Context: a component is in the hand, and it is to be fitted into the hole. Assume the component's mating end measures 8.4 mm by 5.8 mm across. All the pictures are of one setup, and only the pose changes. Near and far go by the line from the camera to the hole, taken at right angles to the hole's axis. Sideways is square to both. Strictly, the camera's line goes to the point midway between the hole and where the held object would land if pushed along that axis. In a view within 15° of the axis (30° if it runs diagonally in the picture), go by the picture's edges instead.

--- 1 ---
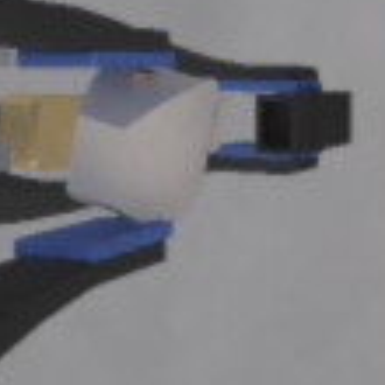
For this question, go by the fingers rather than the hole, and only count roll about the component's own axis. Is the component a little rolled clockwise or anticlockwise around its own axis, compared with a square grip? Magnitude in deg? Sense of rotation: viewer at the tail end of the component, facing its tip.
Clockwise, 14.8°
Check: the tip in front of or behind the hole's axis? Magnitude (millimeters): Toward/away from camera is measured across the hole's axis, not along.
Behind, 3.0 mm
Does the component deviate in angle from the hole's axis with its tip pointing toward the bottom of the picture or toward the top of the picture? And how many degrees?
Up, 7.1°
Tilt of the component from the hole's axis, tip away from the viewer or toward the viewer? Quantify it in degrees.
Toward, 1.2°
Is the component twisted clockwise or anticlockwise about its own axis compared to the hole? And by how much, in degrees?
Clockwise, 14.8°

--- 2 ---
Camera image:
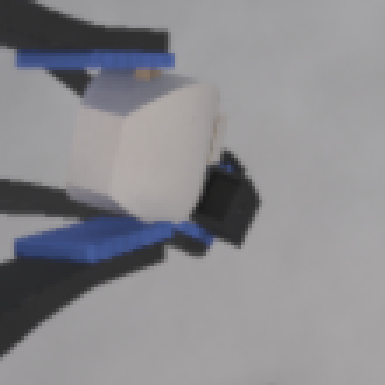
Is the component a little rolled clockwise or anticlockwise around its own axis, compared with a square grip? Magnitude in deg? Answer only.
Clockwise, 12.1°
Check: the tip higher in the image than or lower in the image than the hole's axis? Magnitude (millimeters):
Higher, 5.8 mm
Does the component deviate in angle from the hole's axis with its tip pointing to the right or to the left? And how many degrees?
Right, 20.8°
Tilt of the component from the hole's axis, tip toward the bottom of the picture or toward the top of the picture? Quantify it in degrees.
Up, 17.3°
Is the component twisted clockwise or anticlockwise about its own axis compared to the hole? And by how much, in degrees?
Anticlockwise, 7.4°

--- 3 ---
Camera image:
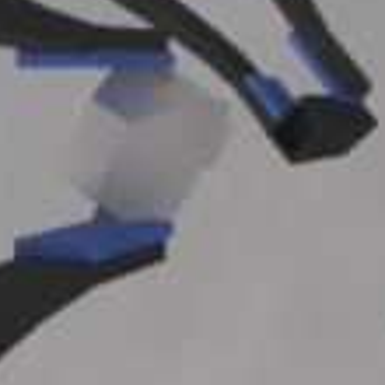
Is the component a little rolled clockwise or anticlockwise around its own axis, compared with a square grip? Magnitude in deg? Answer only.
Clockwise, 27.6°
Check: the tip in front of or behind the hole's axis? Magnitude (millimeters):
Behind, 2.1 mm
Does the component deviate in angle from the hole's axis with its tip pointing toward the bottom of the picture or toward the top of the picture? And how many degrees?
0.0°
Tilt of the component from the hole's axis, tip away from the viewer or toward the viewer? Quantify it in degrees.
0.0°
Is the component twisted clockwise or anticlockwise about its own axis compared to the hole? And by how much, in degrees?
Anticlockwise, 19.1°

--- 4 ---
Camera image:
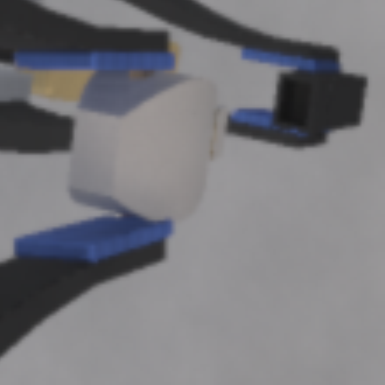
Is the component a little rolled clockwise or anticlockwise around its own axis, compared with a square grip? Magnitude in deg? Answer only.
Clockwise, 8.5°
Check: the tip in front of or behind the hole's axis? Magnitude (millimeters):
Behind, 3.8 mm
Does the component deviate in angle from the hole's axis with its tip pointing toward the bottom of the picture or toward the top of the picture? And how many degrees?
Up, 2.0°
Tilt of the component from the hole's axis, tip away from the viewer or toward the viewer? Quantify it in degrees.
Toward, 0.6°
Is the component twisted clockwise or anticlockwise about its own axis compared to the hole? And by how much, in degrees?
0.0°

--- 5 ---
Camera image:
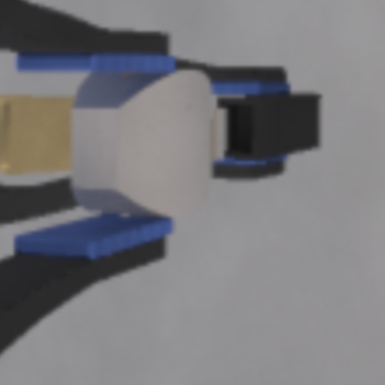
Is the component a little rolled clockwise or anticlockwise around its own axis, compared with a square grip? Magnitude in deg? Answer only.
0.0°
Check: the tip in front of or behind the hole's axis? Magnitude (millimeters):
0.0 mm
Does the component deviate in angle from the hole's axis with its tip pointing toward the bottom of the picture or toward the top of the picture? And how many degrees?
0.0°
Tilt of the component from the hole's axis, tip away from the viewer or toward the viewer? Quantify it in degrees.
0.0°
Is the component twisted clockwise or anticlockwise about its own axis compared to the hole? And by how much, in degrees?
0.0°

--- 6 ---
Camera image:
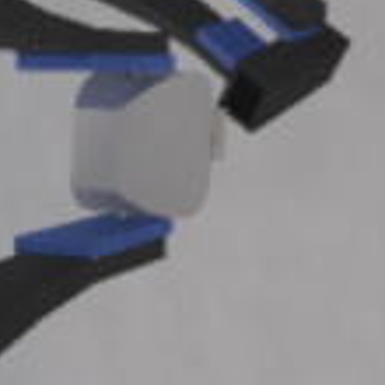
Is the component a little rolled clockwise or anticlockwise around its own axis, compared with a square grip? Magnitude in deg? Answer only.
Clockwise, 1.9°
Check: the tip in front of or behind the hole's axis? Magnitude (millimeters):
Behind, 1.5 mm
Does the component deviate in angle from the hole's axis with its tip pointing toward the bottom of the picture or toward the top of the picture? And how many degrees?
Down, 12.2°
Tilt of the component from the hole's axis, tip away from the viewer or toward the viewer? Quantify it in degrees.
Away, 17.2°
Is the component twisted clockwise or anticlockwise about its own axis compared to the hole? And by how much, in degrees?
Anticlockwise, 34.7°

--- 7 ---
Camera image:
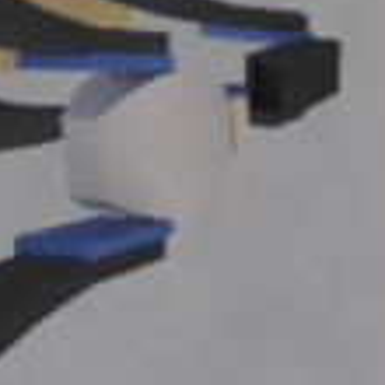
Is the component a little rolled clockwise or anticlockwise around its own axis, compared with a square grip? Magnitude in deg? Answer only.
0.0°
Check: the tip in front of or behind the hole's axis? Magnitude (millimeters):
Behind, 2.1 mm
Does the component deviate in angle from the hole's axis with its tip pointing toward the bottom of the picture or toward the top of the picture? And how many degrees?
Down, 7.7°
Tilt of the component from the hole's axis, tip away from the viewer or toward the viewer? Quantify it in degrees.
Toward, 14.2°
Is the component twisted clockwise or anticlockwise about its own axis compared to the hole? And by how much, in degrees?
Anticlockwise, 7.2°

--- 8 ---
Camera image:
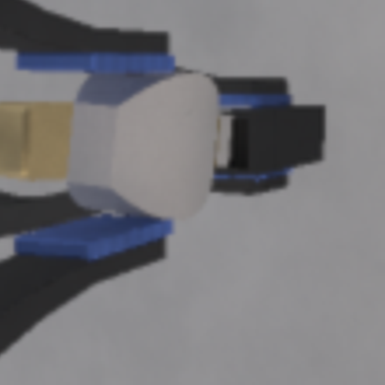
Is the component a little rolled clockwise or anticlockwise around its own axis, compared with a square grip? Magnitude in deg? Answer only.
Clockwise, 3.2°
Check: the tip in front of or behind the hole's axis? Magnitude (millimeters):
In front, 0.2 mm
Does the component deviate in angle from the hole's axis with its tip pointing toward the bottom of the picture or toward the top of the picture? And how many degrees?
Down, 2.9°
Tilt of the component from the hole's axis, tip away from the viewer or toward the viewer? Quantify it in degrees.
Away, 0.7°
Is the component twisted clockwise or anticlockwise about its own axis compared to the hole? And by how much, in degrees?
Clockwise, 3.2°
